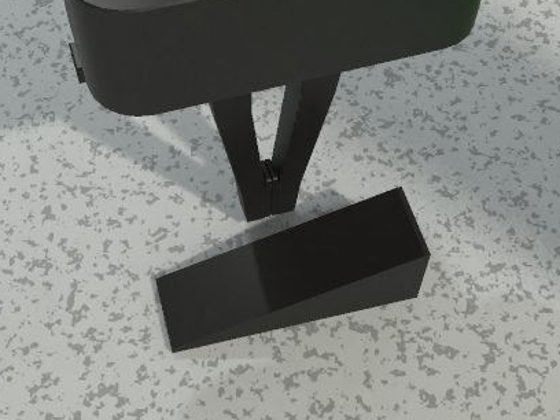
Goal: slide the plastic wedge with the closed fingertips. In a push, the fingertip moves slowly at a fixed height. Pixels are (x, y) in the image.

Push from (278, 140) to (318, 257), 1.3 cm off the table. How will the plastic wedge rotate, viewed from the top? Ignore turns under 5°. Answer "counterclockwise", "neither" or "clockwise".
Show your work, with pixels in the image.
In the image, it goes mostly down.
The center of mass is at (320, 268).
The push's line passes through the center of mass.
Pushing down, through the center of mass, slides it with almost no turn.
Answer: neither
